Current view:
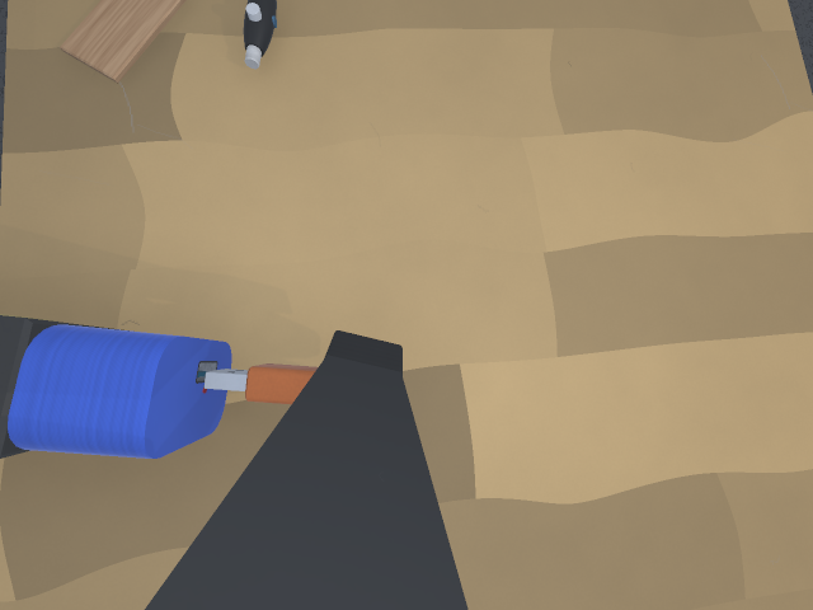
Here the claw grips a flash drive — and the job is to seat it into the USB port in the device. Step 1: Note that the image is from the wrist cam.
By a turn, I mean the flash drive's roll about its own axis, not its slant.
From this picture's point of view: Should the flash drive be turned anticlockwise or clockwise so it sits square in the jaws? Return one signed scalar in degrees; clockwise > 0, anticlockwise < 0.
-25
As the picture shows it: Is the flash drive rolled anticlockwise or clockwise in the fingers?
Clockwise
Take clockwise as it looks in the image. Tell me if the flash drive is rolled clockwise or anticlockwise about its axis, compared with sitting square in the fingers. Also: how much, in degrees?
25° clockwise
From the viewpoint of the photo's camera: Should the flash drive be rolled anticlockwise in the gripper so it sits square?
Yes
